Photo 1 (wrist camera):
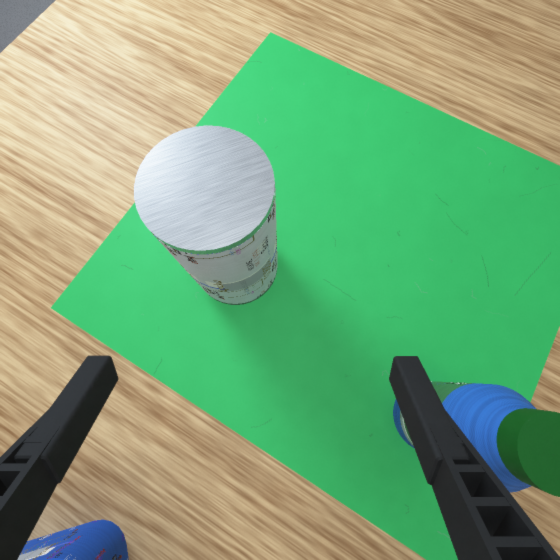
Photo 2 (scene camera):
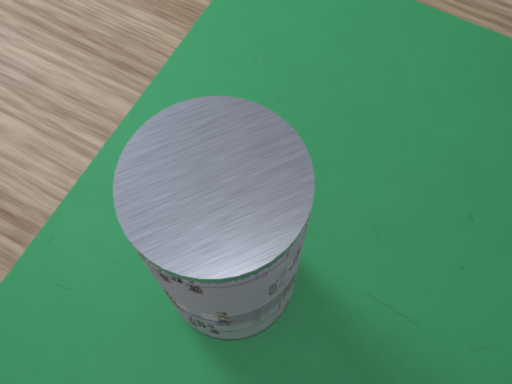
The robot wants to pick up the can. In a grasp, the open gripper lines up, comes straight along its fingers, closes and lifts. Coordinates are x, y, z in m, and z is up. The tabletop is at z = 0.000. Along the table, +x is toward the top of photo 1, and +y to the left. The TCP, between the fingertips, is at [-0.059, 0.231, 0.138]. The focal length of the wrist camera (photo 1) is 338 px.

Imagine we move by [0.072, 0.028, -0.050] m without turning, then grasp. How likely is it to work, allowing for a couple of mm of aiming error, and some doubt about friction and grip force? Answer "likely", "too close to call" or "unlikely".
likely

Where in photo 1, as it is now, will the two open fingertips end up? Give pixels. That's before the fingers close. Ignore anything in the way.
[124, 236] and [300, 236]

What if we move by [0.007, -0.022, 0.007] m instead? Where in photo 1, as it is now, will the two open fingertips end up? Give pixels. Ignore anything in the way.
[172, 346] and [458, 346]

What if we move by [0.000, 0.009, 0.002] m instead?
[88, 366] and [367, 367]

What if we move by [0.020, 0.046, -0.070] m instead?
[96, 334] and [267, 334]

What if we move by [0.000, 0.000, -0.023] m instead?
[141, 368] and [373, 368]

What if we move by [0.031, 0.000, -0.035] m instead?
[158, 301] and [362, 301]

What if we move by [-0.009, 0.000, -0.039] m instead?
[152, 390] and [366, 390]

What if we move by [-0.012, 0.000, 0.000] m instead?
[111, 403] and [393, 404]

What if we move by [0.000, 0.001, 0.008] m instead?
[103, 367] and [396, 367]
